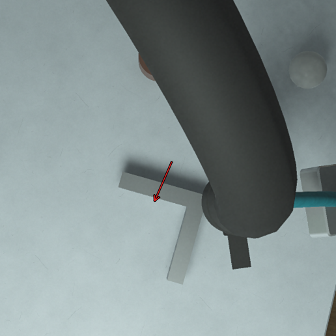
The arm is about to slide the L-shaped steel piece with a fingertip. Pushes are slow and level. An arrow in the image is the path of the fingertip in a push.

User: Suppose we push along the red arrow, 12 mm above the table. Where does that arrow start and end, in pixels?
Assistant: From [171, 162] to [154, 200]

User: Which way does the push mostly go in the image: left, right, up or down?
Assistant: down

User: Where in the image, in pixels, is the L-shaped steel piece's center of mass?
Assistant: [172, 216]

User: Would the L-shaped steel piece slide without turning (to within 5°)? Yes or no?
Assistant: No
